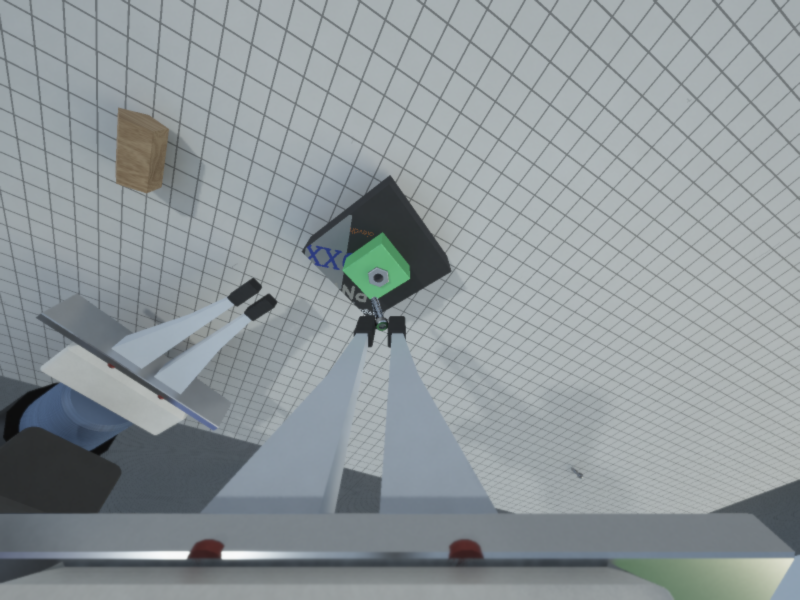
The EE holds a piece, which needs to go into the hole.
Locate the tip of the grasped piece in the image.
(374, 299)
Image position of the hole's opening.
(378, 278)
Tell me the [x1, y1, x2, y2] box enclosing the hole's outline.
[373, 273, 383, 282]
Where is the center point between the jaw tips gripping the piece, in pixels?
(382, 323)
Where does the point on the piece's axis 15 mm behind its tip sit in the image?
(379, 317)
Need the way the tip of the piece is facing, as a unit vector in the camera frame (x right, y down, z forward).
[-0.24, -0.56, 0.79]
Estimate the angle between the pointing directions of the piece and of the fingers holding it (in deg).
22
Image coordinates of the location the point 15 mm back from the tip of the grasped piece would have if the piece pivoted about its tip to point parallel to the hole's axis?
(372, 317)
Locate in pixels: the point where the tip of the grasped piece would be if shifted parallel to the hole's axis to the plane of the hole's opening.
(375, 287)
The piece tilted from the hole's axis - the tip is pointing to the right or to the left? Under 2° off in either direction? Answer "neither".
left
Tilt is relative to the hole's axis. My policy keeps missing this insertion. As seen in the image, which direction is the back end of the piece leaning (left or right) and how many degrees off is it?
Right, 14 degrees
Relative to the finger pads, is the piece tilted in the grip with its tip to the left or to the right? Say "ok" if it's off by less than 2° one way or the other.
left
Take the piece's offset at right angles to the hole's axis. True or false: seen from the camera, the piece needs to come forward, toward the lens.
True
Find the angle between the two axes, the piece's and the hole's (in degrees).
14
